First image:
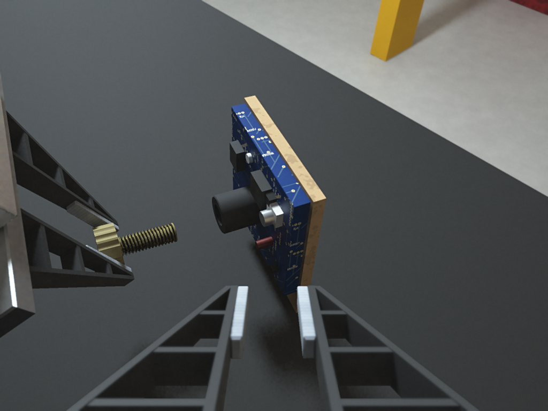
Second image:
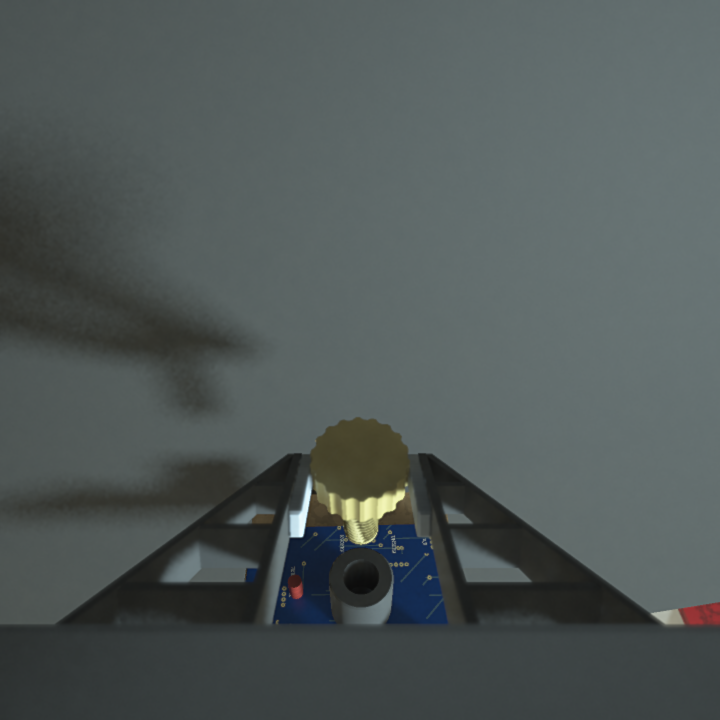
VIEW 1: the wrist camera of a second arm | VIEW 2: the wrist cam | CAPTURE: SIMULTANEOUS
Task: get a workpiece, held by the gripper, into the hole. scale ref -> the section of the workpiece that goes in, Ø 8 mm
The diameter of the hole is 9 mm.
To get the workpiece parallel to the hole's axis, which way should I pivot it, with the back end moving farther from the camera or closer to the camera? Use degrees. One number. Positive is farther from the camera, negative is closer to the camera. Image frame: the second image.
3.3
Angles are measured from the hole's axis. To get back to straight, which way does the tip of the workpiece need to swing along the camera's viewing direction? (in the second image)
Toward the camera
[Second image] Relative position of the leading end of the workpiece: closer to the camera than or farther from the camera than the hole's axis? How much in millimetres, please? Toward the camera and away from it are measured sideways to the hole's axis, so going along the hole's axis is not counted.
2.6 mm farther
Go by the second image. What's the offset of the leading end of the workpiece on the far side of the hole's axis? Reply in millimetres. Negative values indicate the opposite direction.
2.6
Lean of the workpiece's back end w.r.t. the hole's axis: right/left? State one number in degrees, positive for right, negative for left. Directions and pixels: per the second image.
-0.5
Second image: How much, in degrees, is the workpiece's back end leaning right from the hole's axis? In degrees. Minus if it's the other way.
-0.5
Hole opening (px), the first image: [218, 215]
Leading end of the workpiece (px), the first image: [174, 232]
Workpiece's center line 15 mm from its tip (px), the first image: [137, 242]
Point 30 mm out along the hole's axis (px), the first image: [144, 236]
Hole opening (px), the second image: [361, 576]
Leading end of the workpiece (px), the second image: [360, 528]
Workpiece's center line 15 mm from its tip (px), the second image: [360, 495]
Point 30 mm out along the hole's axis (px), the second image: [361, 510]
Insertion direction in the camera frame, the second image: [0.00, 0.73, 0.68]
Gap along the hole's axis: 18.2 mm
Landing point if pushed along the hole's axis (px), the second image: [360, 566]
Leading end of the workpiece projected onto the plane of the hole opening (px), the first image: [218, 219]
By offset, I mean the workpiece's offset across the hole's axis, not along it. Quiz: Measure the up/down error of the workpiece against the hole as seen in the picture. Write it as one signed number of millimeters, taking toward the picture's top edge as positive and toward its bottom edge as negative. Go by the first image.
-1.7 mm
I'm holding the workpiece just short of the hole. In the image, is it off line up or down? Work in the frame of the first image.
down
